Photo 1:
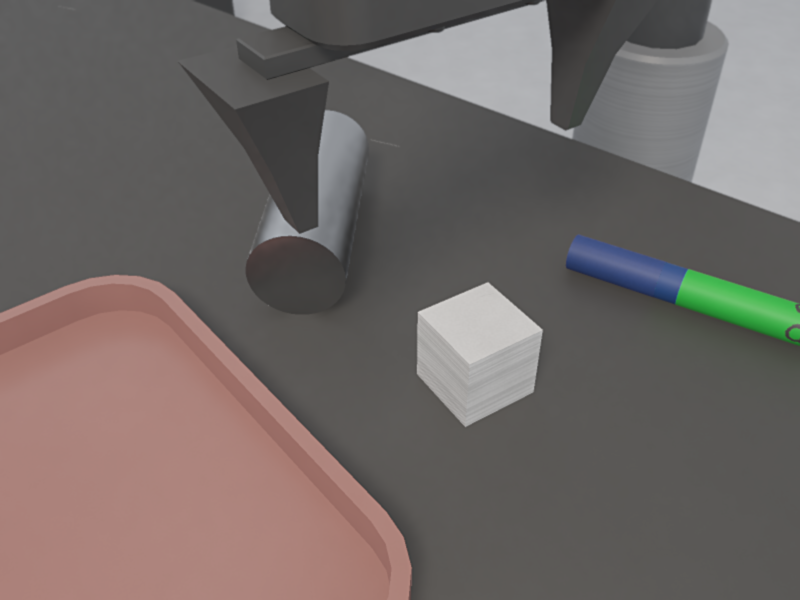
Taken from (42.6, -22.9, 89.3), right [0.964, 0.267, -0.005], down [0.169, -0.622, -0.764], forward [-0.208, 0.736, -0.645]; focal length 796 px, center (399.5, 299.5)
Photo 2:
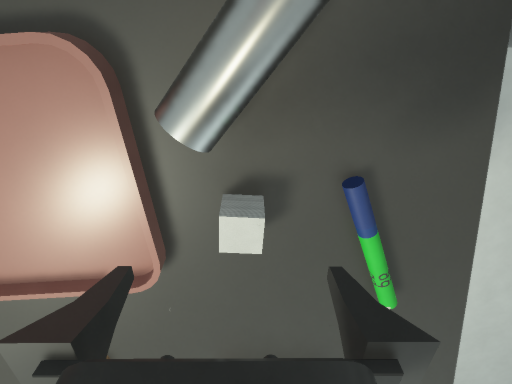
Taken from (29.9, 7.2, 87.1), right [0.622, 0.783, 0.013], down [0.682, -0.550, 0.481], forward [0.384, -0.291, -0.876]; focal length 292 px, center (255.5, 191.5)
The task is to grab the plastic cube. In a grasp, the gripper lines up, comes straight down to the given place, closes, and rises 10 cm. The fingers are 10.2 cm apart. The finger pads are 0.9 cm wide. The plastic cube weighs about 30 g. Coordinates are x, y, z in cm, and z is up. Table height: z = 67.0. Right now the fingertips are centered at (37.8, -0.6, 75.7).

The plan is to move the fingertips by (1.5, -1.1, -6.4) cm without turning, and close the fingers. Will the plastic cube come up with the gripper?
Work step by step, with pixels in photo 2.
Open fingertips: (169, 228) and (306, 228)
Their height above the table: 2.3 cm
Way in: clear.
The fingers overlap it by 0.9 cm from their tips.
Width at the pads: 3.1 cm
Once gripped, the pads press on it head-on.
Weight: about 30 g
Center of mass: (241, 223), 0.1 cm horizontally from the middle of where it's gripped
The pads can hold that.
Answer: Yes
